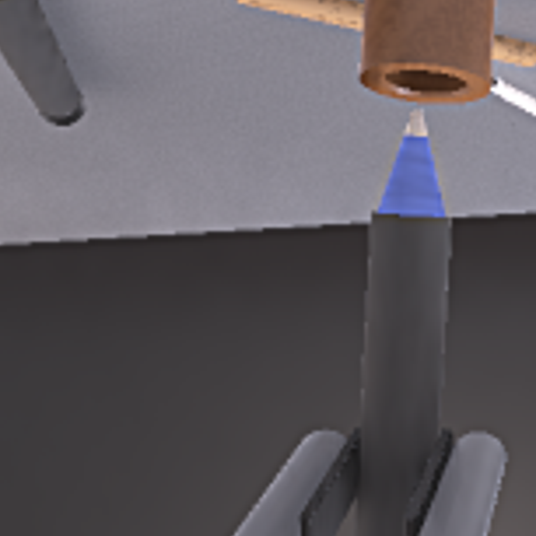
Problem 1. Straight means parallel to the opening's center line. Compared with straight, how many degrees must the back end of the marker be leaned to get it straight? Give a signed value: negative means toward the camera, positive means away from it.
-10°
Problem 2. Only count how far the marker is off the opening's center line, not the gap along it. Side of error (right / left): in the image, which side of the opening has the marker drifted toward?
Left
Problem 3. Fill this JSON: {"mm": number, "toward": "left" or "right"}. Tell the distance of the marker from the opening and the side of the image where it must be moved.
{"mm": 1.3, "toward": "right"}
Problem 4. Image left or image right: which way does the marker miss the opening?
Image left
